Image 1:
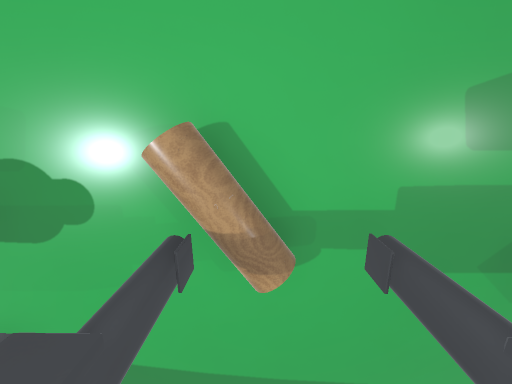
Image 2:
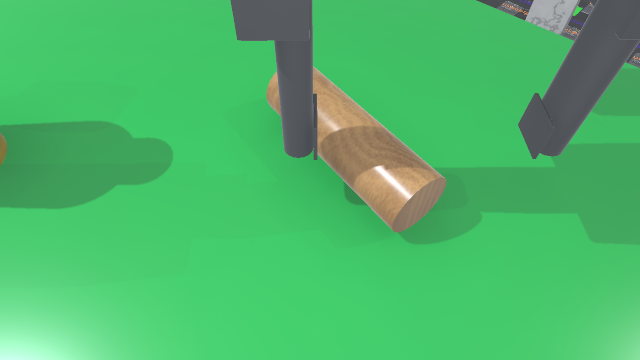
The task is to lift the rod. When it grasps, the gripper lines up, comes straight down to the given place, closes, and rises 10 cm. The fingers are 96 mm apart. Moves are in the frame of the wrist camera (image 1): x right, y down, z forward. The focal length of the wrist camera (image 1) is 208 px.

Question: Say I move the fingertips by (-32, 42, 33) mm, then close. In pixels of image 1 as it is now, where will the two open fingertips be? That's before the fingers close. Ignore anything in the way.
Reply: (161, 297) and (295, 297)

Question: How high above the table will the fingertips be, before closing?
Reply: 12 mm

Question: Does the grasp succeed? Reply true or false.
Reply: false

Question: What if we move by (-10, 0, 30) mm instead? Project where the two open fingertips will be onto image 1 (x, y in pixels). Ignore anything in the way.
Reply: (191, 239) and (328, 239)
